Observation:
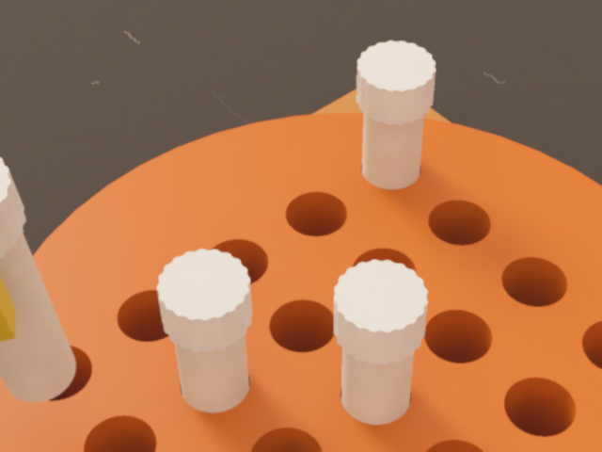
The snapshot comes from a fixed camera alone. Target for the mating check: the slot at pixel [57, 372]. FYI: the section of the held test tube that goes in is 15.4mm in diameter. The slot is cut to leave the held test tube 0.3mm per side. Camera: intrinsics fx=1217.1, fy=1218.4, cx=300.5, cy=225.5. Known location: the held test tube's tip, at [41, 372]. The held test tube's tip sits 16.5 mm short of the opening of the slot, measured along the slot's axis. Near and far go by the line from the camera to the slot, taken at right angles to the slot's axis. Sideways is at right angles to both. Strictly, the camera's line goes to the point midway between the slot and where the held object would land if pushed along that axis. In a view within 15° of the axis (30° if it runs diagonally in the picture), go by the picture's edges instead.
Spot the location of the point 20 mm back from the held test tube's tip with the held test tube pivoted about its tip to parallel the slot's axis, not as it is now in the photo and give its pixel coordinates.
[24, 313]
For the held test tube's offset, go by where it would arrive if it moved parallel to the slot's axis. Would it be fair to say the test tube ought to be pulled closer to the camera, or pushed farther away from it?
pushed
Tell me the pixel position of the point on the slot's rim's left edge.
[23, 382]
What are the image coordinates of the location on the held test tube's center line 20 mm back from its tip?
[17, 322]
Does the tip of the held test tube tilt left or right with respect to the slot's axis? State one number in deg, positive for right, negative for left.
5
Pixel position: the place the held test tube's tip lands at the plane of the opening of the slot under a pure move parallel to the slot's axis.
[53, 416]
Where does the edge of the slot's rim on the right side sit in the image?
[91, 362]
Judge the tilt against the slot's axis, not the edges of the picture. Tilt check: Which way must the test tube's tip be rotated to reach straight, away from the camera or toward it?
The tip must be rotated 5° toward the camera.
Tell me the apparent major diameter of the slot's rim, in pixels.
71 px
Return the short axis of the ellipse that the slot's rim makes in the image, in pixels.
54 px
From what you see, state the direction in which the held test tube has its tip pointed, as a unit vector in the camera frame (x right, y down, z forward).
[0.07, 0.60, 0.80]
